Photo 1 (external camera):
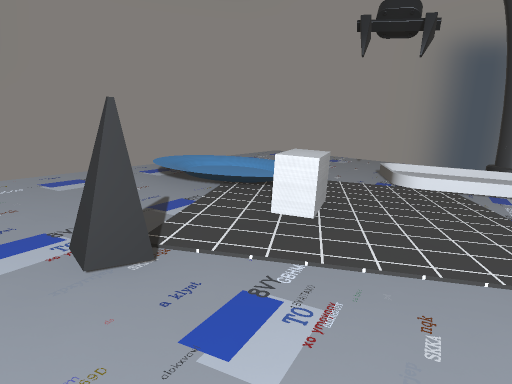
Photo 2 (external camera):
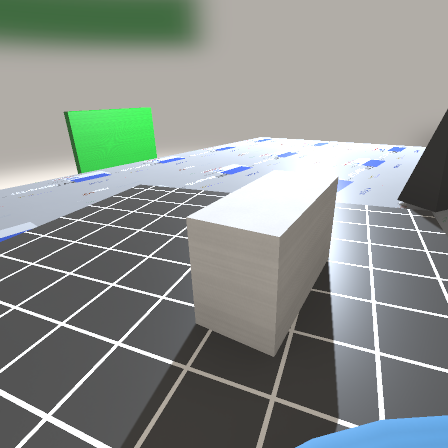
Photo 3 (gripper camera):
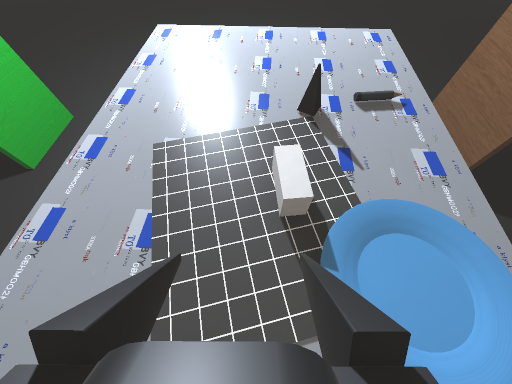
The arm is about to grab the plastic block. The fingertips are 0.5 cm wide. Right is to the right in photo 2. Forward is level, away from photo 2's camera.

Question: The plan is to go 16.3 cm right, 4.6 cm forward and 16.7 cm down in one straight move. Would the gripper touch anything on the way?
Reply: Yes.
